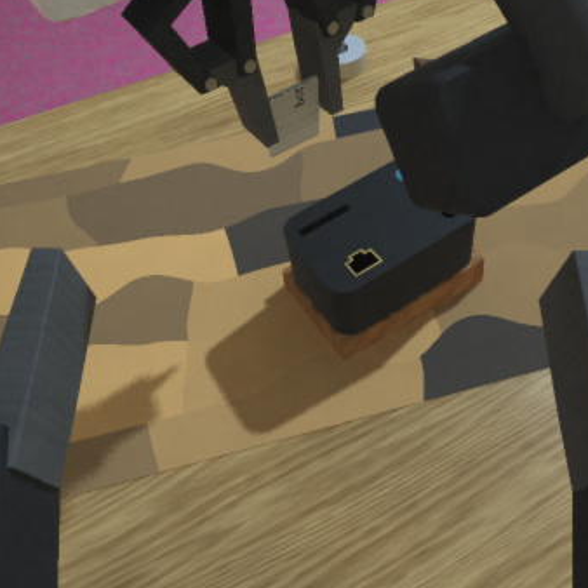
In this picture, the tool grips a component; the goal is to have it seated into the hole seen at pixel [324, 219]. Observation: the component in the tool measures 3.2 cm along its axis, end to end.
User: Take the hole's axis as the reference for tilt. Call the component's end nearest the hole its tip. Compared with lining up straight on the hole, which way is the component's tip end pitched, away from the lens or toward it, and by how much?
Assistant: Away from the lens, 7.3°

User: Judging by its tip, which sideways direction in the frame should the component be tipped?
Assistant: Right

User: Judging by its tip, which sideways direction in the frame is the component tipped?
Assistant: Left

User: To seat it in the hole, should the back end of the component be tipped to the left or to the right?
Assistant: left

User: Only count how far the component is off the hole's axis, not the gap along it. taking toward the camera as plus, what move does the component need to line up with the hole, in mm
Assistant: +16.6 mm

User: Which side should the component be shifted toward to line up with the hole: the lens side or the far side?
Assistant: the lens side

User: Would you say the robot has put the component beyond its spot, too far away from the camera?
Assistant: Yes

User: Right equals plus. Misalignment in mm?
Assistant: -7.5 mm
